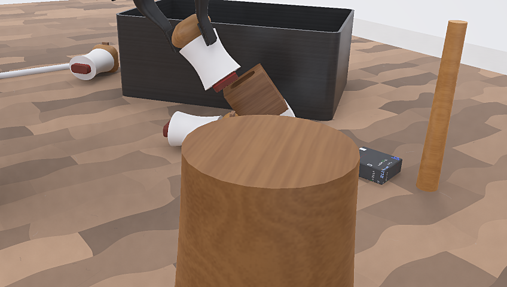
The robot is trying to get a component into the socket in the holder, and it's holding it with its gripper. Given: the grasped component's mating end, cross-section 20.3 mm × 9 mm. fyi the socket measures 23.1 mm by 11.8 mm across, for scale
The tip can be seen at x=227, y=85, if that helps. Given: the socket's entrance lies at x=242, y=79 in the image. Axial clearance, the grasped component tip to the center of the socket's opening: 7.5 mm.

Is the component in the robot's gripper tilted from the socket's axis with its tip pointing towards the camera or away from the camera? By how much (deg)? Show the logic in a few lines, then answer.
If it were straight, the component would be seen about 74° from end-on
It's seen about 91° from end-on
Its tail end leans 91 - 74 = 17° away from the camera, so its tip points towards the camera
Answer: 17° towards

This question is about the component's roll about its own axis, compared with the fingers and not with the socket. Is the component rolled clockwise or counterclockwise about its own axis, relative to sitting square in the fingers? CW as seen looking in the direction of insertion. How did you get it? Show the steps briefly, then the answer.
Across its tip, its midline runs from x=217, y=92 to x=237, y=78
Square in the fingers, that would run from x=220, y=90 to x=235, y=80
So it's rolled about 28° clockwise
Answer: clockwise

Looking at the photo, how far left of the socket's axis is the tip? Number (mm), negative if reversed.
+11.5

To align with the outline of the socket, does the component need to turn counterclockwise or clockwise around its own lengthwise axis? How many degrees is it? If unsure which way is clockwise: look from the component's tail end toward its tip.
25° clockwise

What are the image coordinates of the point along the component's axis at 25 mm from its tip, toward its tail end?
x=209, y=57

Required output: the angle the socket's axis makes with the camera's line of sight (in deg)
74

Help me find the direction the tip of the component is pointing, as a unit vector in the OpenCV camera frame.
[0.56, 0.82, 0.10]

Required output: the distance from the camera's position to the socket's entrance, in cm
40.7 cm

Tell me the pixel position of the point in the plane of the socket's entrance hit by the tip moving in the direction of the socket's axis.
x=233, y=93
